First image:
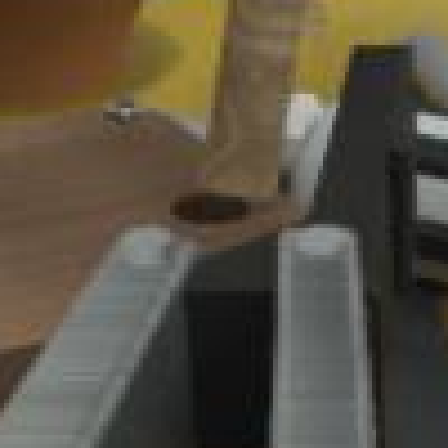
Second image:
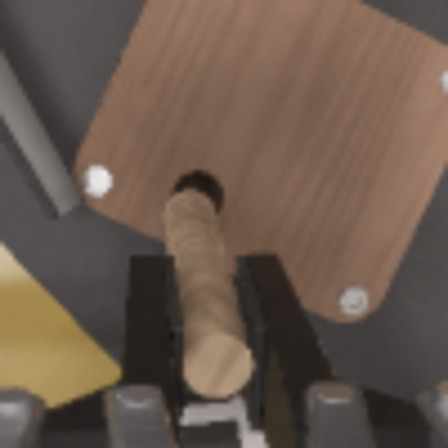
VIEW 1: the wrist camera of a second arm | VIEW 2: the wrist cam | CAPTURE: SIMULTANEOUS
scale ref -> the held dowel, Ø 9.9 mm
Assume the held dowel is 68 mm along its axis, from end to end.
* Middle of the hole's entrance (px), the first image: x=210, y=208
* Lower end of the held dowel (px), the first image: x=237, y=189
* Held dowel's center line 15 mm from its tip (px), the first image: x=255, y=75
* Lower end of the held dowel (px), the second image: x=189, y=215
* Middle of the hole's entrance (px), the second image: x=197, y=196
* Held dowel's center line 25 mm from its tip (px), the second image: x=198, y=260
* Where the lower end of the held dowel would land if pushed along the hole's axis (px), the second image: x=188, y=214
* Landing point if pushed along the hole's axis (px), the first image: x=236, y=204
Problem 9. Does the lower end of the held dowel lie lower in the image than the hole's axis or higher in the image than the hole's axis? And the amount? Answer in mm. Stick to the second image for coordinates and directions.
3.4 mm lower
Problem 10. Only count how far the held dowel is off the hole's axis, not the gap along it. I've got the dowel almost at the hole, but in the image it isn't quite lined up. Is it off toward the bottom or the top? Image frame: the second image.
bottom
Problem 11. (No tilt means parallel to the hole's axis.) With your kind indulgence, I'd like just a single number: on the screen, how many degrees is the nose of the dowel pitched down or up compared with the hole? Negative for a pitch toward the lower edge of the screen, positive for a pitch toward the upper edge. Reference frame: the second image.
+13°
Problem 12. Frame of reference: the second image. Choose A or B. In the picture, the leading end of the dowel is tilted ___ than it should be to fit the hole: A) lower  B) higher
B
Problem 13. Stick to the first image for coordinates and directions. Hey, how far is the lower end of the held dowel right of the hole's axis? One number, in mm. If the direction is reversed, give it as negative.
3.4
